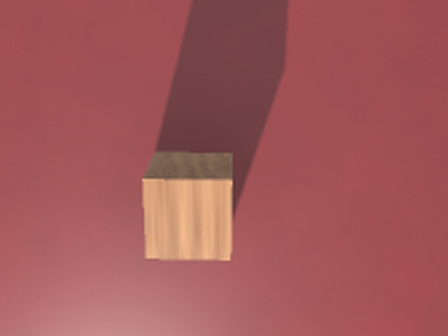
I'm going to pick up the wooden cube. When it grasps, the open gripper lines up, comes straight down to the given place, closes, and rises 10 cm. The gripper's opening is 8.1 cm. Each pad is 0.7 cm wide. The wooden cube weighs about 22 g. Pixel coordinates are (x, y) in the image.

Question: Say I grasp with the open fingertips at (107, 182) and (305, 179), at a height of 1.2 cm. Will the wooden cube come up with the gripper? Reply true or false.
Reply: true
